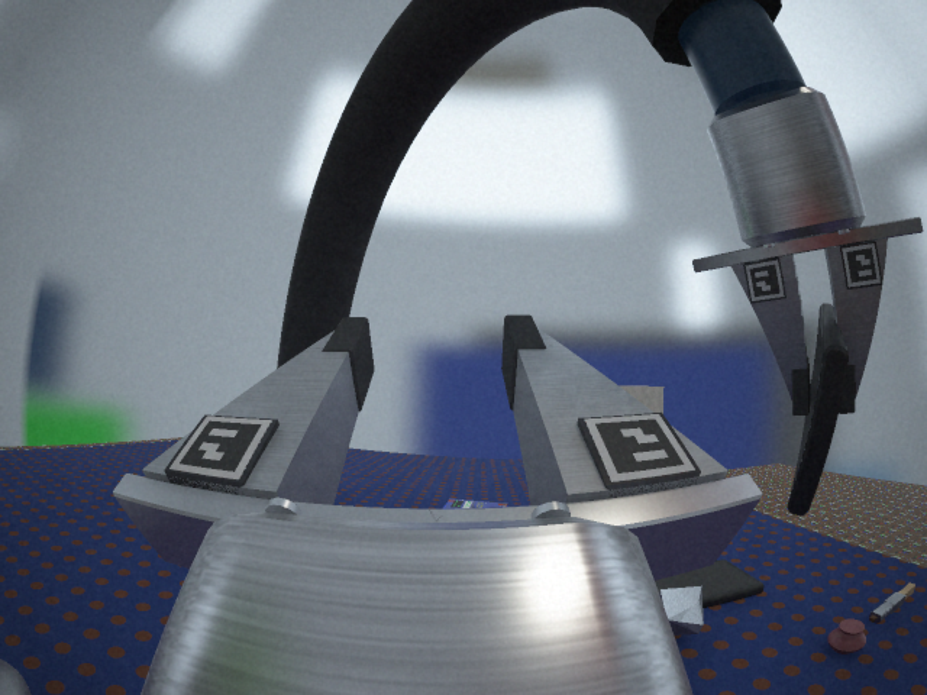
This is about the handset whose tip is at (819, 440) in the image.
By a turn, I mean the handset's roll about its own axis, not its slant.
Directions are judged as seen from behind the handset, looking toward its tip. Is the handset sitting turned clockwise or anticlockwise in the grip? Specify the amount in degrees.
12 degrees anticlockwise
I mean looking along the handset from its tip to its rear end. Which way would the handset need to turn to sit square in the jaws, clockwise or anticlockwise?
Anticlockwise
